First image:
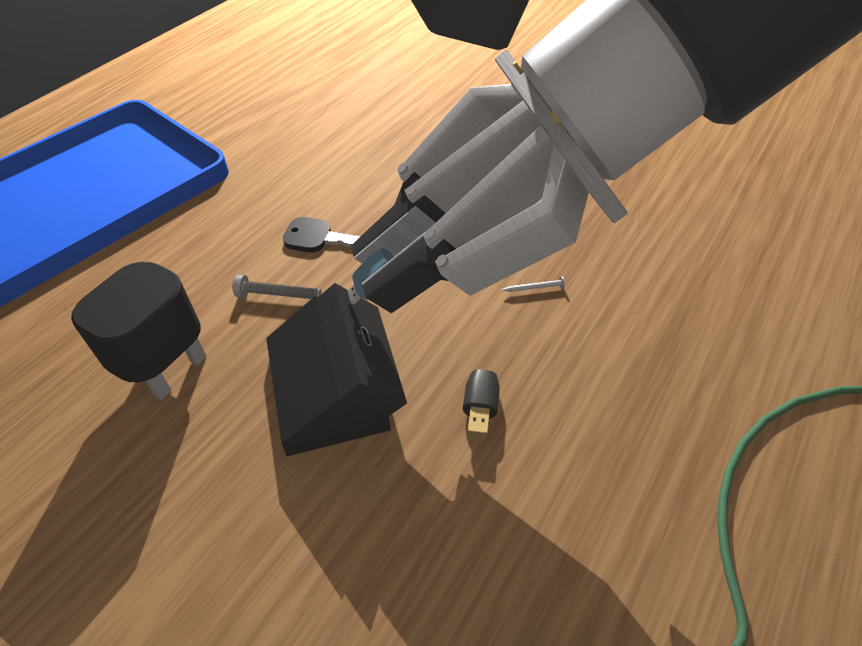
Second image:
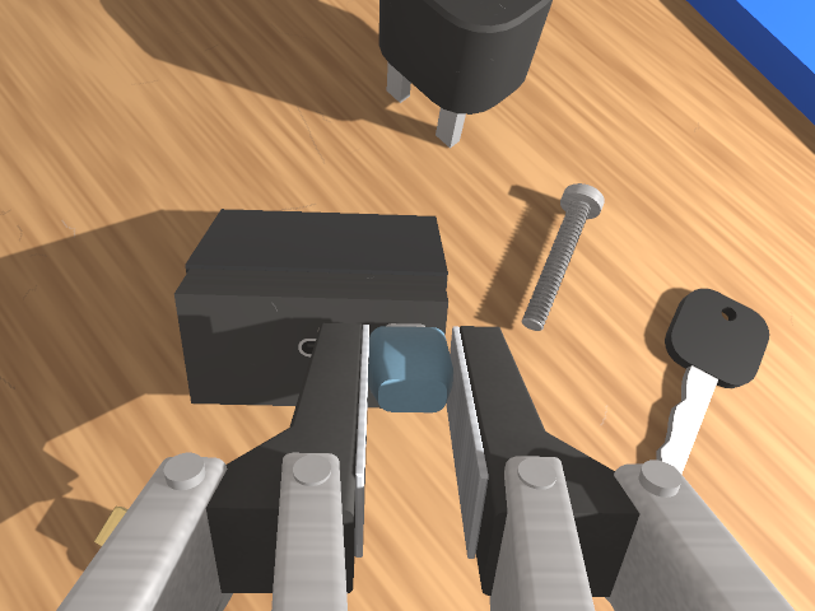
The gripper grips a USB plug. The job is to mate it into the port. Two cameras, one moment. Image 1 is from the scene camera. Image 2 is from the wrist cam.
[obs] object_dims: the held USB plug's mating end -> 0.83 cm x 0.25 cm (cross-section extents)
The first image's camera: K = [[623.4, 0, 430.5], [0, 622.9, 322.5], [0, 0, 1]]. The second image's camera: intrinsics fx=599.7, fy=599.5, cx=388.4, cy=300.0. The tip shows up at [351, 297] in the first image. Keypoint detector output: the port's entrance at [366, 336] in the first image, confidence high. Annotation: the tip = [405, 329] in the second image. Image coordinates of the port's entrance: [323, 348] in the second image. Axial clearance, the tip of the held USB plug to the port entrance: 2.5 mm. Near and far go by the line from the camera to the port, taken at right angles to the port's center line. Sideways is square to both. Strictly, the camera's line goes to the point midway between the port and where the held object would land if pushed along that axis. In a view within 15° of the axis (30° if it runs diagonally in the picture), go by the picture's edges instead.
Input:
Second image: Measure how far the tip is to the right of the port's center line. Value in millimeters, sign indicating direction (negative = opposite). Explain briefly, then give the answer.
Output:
Tip at [405, 329], port at [323, 348]
Gap along the axis ≈ 2.5 mm
Pushed straight in, it lands at [405, 322]
Its miss has a component of 80.8 px right
Scale that way ≈ 4.84 px/mm
Offset = 80.8 / 4.84 = 16.7 mm
So: 16.7

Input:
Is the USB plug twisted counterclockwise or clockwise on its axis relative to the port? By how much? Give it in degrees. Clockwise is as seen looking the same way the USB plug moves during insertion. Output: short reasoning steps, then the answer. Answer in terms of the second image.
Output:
Across its tip, its midline runs from [385, 328] to [426, 329]
Matched to the port, that would run from [385, 328] to [426, 329]
So it's rolled about 0°
So: 0°

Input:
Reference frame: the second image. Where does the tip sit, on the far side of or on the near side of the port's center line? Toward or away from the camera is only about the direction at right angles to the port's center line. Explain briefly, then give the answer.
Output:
The second image: tip at [405, 329], port at [323, 348]
The first image: tip at [351, 297], port at [366, 336]
Let g be the gap along the axis, d the offset away from the second image's camera, and s the offset to the right in the second image
s ≈ 16.7 mm
In the second image it looks -6.1 mm out along the axis: 0.56 g + 0.82 d - 0.1 s = -6.1
In the first image it looks 5.3 mm out along the axis: 0.9 g + 0.31 d + 0.31 s = 5.3
Solving: g = 2.6 mm, d = -7.2 mm
So: near side

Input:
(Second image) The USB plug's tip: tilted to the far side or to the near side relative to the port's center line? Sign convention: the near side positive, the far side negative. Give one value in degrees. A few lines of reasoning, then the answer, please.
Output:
Tip at [405, 329]
20 mm back along its center line: [410, 378]
If it were straight, that would be at [409, 390]
The difference has a component of 12.0 px to the near side
At about 4.71 px/mm, that's 12.0 / 4.71 = 2.5 mm
Its back end leans asin(2.5 / 20) = 7° that way, so its tip points to the far side
So: -7

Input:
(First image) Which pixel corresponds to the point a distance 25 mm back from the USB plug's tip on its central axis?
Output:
[387, 259]

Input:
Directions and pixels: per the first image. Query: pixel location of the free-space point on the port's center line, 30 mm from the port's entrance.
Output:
[418, 294]

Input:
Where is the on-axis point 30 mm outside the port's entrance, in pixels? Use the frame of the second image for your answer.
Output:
[307, 449]

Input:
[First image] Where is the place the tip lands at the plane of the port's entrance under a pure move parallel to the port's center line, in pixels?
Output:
[347, 301]
